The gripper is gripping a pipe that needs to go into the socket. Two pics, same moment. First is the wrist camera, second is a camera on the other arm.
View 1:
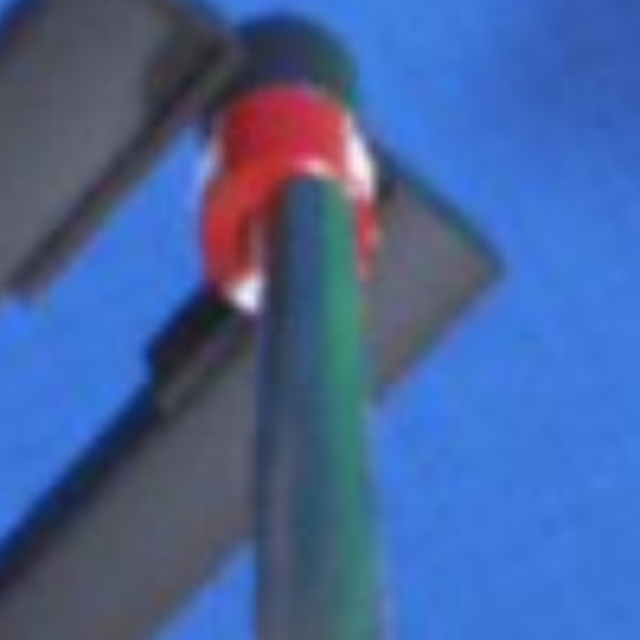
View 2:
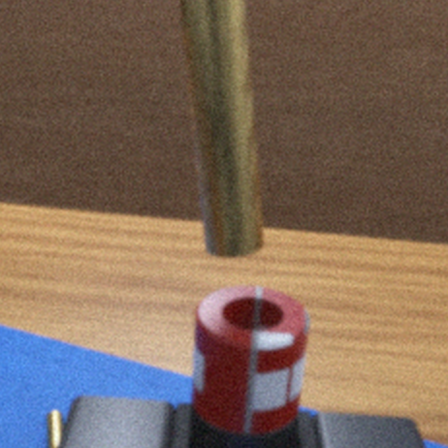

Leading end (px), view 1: (306, 215)
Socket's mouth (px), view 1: (284, 239)
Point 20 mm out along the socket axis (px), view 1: (290, 393)
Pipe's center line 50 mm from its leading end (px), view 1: (315, 506)
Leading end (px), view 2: (234, 246)
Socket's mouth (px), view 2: (252, 313)
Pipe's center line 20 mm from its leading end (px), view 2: (217, 53)
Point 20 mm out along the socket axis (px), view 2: (268, 131)
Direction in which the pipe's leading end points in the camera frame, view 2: [0.12, 0.91, 0.40]
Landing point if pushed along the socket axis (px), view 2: (231, 290)
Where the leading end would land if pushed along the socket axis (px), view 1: (304, 177)
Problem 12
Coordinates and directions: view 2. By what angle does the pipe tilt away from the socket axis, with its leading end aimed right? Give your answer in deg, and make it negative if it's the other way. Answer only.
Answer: 9
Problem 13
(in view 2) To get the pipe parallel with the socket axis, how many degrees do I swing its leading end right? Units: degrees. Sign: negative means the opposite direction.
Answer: -9
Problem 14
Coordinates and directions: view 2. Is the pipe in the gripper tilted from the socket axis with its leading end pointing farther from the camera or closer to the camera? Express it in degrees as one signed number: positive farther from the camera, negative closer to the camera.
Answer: -7
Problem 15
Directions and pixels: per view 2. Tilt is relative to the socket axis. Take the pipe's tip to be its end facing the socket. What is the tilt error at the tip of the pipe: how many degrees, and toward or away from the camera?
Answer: 7° toward the camera
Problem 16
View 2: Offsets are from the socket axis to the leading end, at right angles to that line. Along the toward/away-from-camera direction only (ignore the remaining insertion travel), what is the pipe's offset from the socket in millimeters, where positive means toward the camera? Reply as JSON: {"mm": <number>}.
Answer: {"mm": -4.2}
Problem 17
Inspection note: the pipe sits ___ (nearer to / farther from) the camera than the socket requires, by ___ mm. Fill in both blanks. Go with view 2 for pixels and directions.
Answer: Farther from, 4.2 mm
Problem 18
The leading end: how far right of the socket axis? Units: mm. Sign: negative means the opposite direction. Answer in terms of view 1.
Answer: 1.5
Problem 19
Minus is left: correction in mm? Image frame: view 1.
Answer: -1.5 mm
